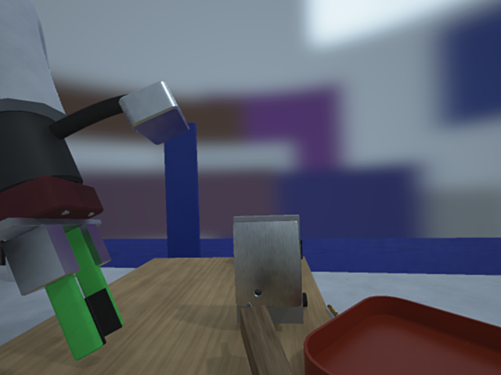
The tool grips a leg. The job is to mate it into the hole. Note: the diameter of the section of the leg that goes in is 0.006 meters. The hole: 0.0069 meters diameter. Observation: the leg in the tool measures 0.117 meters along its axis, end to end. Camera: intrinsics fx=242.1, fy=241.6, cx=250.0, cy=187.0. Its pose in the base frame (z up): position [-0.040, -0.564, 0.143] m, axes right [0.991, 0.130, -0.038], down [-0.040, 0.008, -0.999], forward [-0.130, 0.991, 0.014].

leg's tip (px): [249, 305]
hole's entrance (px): [257, 292]
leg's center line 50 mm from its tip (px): [261, 343]
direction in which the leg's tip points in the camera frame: [-0.18, -0.05, 0.98]
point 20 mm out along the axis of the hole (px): [256, 301]
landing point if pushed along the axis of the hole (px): [251, 294]
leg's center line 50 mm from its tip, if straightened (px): [241, 339]
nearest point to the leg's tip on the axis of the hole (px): [256, 303]

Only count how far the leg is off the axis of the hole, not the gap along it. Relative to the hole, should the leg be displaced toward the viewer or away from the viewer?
Toward the viewer

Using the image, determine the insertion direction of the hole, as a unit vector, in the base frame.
[-0.03, 1.00, 0.00]

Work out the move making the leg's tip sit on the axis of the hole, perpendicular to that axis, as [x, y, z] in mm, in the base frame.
[6.5, 0.2, 2.2]

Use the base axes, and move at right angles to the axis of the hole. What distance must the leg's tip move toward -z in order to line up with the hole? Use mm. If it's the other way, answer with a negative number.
-2

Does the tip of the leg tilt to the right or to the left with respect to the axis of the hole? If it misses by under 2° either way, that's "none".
left

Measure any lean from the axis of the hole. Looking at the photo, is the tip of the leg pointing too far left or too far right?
It's pointing too far left.

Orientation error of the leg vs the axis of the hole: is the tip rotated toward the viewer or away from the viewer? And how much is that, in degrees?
0°

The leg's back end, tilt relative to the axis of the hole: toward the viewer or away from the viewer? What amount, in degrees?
0°

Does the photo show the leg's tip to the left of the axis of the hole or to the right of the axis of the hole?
left

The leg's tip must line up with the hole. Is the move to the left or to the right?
right
